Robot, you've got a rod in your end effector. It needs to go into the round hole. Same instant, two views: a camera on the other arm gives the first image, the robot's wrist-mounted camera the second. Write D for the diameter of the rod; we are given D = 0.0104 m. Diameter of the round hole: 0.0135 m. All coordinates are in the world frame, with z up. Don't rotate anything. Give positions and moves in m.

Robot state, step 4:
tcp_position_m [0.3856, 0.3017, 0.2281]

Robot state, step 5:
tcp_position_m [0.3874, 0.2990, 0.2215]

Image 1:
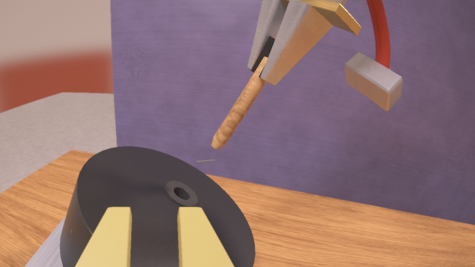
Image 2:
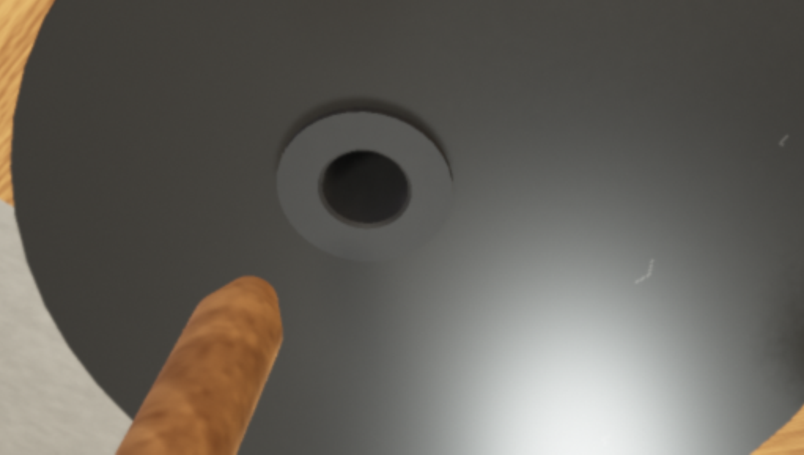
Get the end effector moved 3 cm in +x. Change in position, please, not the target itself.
[0.0300, 0.0000, 0.0000]
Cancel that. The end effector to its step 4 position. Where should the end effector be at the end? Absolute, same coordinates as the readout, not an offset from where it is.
[0.3856, 0.3017, 0.2281]
